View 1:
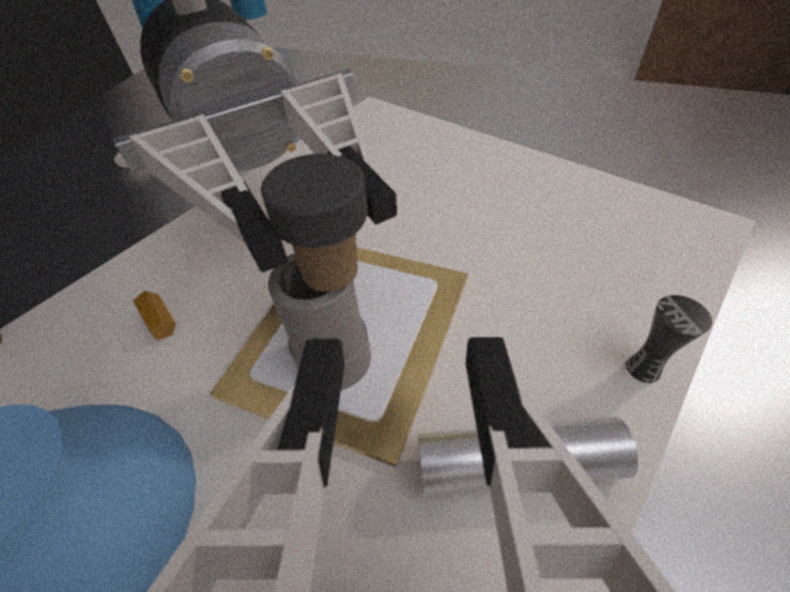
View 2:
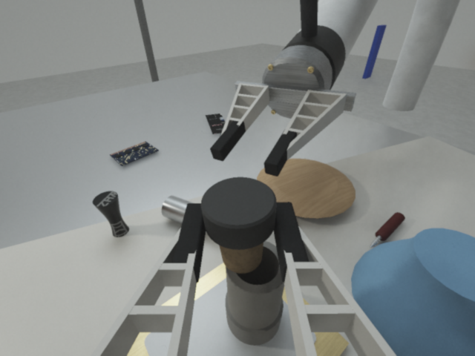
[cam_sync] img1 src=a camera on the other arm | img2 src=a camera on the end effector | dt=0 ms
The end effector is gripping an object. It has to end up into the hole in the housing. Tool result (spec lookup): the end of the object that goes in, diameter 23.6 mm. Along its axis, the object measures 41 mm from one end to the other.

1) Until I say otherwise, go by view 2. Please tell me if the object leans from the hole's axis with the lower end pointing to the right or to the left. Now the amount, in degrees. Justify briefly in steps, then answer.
Lower end at (241, 255)
30 mm back along its center line: (239, 216)
If it were straight, that would be at (241, 216)
The difference has a component of 2.3 px to the left
At about 2.14 px/mm, that's 2.3 / 2.14 = 1.1 mm
Its tail end leans asin(1.1 / 30) = 2° that way, so its lower end points to the right
So: 2 degrees right
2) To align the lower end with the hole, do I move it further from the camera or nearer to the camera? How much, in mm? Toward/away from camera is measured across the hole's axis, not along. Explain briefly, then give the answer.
View 2: lower end at (241, 255), hole at (256, 263)
View 1: lower end at (330, 270), hole at (309, 276)
Let g be the gap along the axis, d the offset away from view 2's camera, and s the offset to the right in view 2
s ≈ -7.7 mm
In view 2 it looks 3.6 mm out along the axis: 0.55 g + 0.83 d + 0.04 s = 3.6
In view 1 it looks 0.0 mm out along the axis: 0.7 g - 0.7 d - 0.09 s = 0.0
Solving: g = 2.2 mm, d = 3.2 mm
So: 3.2 mm nearer
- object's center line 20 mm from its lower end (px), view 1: (322, 231)
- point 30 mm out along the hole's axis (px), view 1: (291, 216)
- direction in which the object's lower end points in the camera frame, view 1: [0.02, 0.66, 0.75]
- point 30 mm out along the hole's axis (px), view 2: (258, 225)
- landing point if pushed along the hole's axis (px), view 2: (241, 257)
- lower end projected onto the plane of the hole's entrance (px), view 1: (331, 274)
